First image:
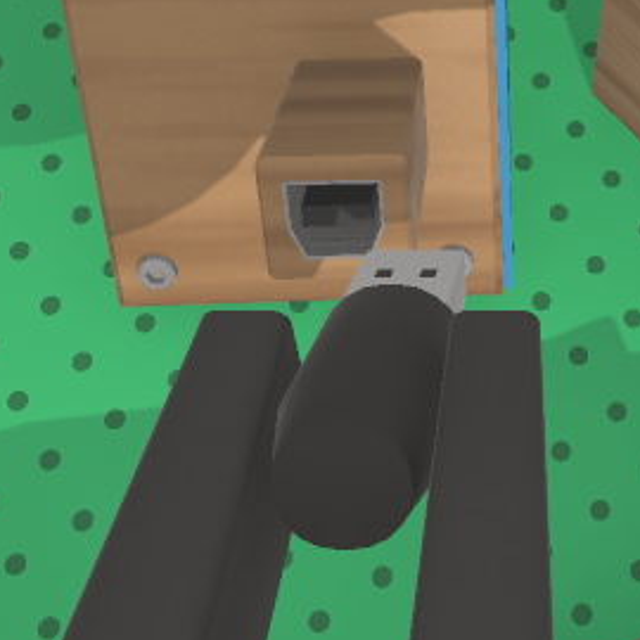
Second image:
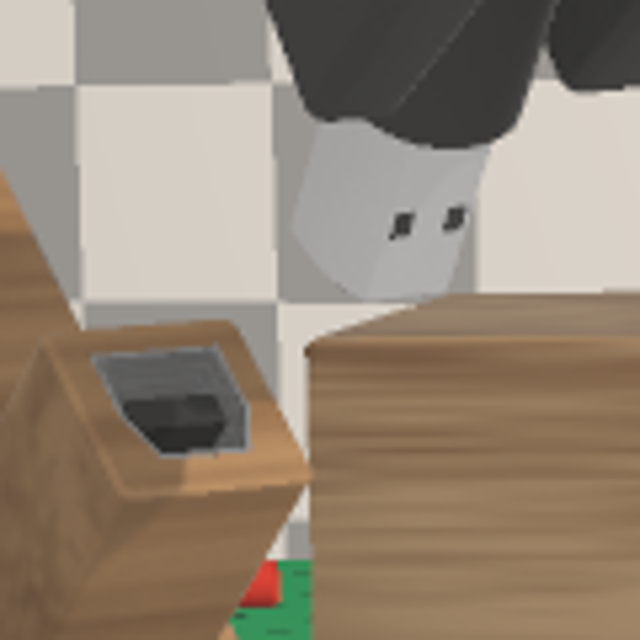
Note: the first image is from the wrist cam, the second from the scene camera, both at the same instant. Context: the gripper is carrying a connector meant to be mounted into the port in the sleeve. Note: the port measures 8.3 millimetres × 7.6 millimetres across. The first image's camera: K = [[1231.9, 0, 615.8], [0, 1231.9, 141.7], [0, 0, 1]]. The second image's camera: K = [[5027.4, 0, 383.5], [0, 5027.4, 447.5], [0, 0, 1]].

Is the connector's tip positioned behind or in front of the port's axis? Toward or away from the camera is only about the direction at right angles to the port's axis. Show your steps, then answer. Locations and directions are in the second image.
The second image: tip at (376, 262), port at (180, 402)
The first image: tip at (418, 290), port at (335, 220)
Let g be the gap along the axis, d the offset away from the second image's camera, and s the offset to the right in the second image
s ≈ 6.1 mm
In the second image it looks 12.7 mm out along the axis: 0.74 g + 0.67 d - 0.01 s = 12.7
In the first image it looks 4.2 mm out along the axis: 0.5 g - 0.76 d + 0.41 s = 4.2
Solving: g = 12.1 mm, d = 5.7 mm
=> behind
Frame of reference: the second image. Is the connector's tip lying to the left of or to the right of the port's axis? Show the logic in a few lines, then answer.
Tip at (376, 262), port at (180, 402)
Gap along the axis ≈ 12.0 mm
Pushed straight in, it lands at (300, 396)
Its miss has a component of 102.4 px to the right
Scale that way ≈ 16.75 px/mm
Offset = 102.4 / 16.75 = 6.1 mm
=> right
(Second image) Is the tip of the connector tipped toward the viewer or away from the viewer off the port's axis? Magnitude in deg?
toward, 5 degrees
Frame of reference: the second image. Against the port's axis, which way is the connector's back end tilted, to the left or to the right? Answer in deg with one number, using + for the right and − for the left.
-11
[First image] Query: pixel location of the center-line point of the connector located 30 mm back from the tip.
(346, 472)
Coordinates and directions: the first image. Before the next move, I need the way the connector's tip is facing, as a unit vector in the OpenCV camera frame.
[-0.01, -0.26, 0.97]
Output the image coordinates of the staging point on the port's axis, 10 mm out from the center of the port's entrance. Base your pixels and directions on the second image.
(240, 290)
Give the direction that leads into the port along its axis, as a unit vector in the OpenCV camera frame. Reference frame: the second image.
[-0.38, 0.65, 0.66]
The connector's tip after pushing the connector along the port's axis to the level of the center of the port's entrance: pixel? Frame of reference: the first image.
(426, 220)
